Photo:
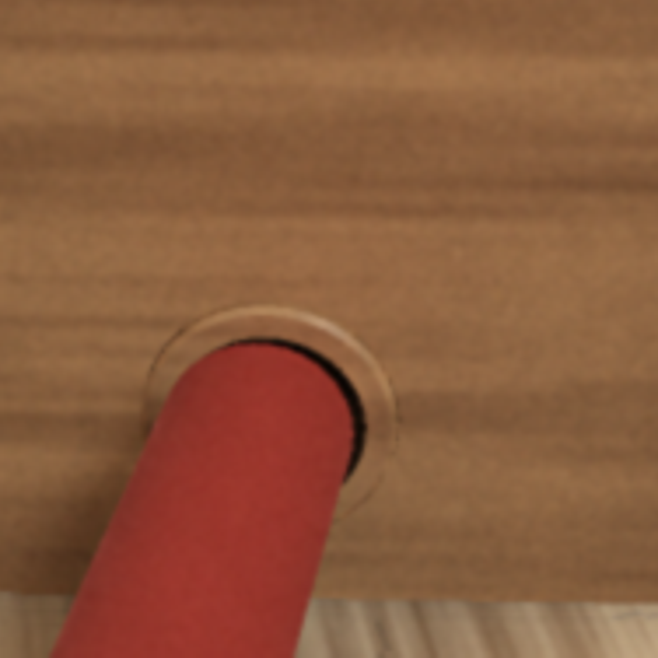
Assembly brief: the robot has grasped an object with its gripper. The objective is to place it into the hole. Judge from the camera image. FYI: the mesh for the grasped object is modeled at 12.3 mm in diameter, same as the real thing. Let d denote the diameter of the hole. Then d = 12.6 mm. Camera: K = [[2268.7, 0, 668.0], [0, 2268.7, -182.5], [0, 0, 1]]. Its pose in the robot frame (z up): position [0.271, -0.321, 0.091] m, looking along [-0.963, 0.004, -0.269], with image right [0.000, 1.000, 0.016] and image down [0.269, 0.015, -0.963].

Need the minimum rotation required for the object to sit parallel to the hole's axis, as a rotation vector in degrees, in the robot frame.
[0, 3, 0]
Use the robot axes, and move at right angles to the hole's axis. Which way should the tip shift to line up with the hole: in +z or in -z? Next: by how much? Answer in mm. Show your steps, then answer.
Move right ≈ 0.6 mm, along [0.00, 0.95, -0.31]
Move away from the camera ≈ -0.4 mm, along [0.00, -0.31, -0.95]
z: 0.6 × -0.31 + -0.4 × -0.95 = 0.2 mm
Final answer: +z, 0.2 mm
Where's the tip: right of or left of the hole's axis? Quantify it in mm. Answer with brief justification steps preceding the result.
Tip at [256, 432], hole at [268, 426]
Gap along the axis ≈ 0.4 mm
Pushed straight in, it lands at [257, 428]
Its miss has a component of 9.0 px left
Scale that way ≈ 15.72 px/mm
Offset = 9.0 / 15.72 = 0.6 mm
Final answer: left, 0.6 mm
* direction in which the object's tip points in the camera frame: [0.00, -0.23, 0.97]
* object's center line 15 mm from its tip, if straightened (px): [211, 571]
